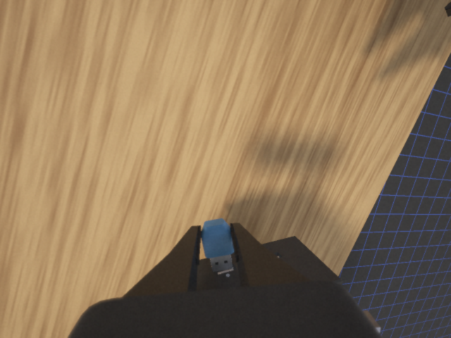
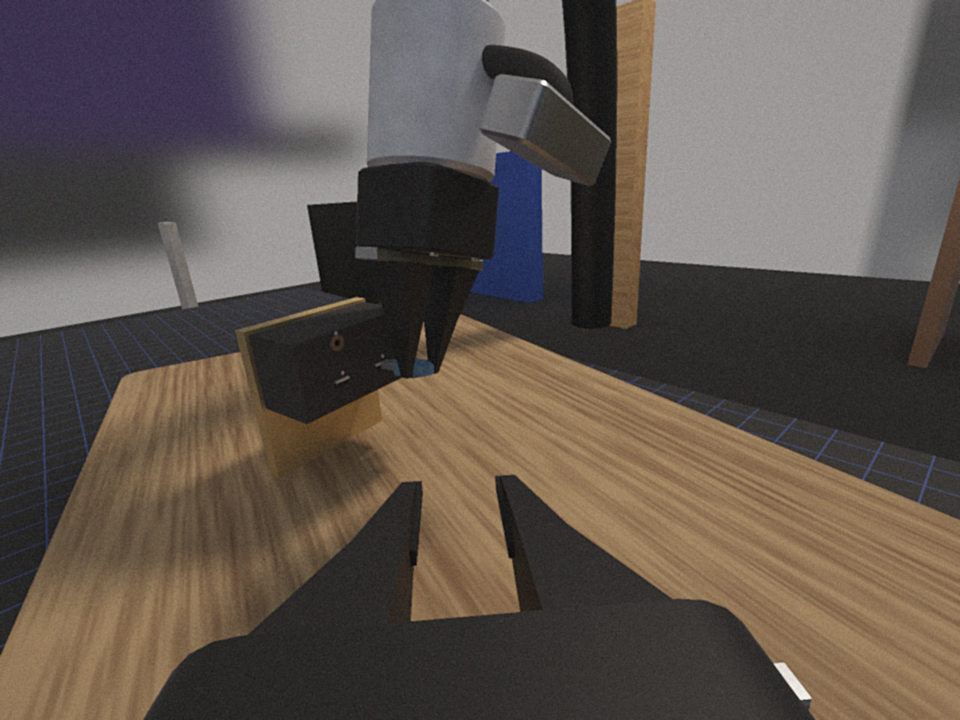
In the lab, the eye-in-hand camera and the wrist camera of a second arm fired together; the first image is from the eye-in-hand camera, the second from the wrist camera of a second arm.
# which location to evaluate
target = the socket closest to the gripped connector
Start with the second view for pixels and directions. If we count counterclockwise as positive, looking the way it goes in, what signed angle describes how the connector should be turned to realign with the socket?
12.5°

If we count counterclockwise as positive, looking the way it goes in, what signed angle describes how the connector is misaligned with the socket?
-12.5°

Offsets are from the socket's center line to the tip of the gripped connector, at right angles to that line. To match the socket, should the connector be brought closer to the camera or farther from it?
Closer

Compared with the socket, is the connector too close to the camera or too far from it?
Too far

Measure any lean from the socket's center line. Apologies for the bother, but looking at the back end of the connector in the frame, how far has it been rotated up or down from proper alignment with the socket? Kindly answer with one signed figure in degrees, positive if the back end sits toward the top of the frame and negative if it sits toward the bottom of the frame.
+2.7°

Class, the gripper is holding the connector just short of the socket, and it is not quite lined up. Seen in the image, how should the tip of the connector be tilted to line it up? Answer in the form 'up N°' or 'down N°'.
up 2.7°

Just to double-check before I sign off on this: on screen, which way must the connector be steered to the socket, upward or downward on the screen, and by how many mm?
Downward, 0.9 mm

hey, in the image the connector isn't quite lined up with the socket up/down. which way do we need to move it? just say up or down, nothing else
down

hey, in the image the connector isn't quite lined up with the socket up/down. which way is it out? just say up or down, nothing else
up

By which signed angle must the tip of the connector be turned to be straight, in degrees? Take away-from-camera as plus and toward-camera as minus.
+4.5°
